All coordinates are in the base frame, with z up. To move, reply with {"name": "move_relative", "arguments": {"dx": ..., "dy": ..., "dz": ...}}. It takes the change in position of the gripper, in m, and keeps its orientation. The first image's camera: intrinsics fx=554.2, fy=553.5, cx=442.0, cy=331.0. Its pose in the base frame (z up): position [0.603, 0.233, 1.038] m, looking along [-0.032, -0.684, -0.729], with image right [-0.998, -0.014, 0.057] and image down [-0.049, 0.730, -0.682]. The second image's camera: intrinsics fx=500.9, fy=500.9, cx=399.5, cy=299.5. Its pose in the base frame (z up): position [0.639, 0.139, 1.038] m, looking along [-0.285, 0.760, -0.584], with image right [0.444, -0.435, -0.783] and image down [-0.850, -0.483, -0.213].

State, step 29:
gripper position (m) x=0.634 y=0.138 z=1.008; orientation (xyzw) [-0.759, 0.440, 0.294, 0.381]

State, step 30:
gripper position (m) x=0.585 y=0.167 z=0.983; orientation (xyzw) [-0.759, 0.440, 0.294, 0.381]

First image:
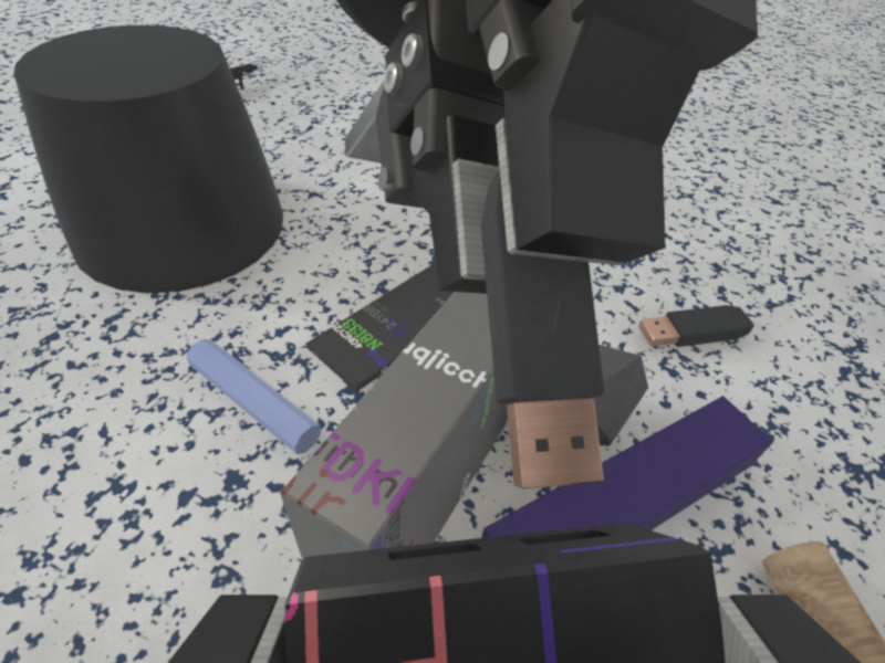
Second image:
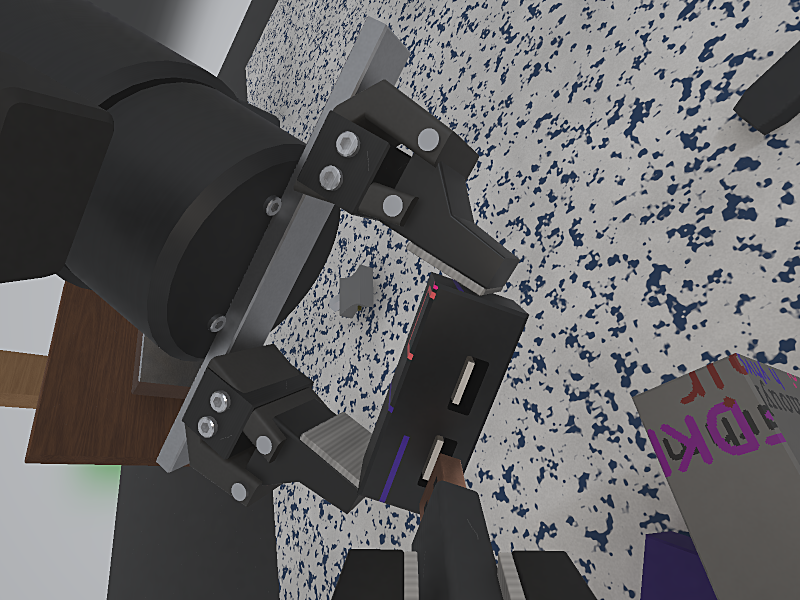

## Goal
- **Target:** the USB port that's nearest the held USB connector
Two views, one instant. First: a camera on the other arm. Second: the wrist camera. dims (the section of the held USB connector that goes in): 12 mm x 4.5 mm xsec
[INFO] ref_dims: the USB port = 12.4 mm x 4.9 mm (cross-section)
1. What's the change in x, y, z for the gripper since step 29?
x=-0.049 y=0.029 z=-0.025
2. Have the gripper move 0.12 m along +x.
{"name": "move_relative", "arguments": {"dx": 0.120, "dy": 0.000, "dz": 0.000}}
